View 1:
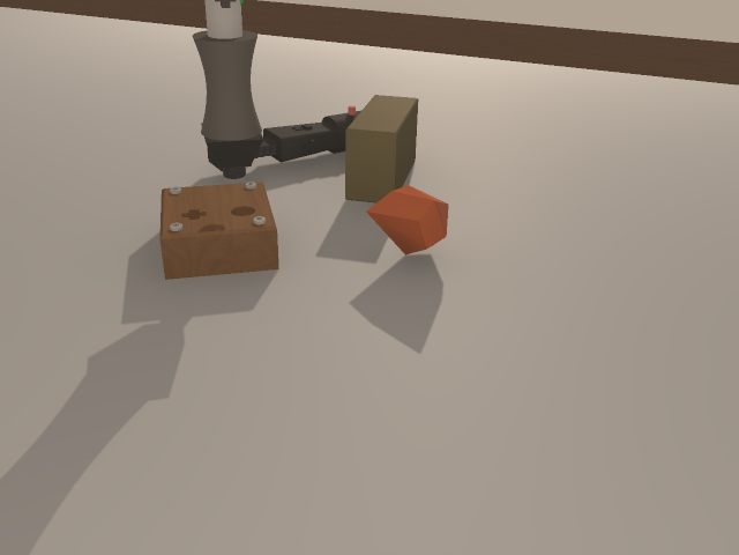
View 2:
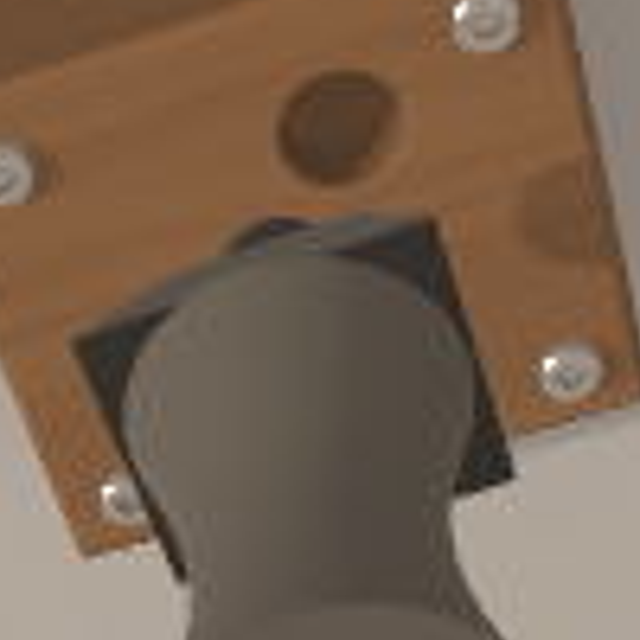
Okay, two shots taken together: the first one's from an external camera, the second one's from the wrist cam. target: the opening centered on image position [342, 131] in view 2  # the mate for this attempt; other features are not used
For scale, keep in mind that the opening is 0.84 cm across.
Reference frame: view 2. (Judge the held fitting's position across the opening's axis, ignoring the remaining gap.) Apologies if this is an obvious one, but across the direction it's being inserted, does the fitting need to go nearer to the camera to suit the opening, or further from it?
nearer
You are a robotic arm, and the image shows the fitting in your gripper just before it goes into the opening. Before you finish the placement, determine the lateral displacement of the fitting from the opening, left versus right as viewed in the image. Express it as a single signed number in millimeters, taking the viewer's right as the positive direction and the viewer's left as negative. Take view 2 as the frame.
-6 mm
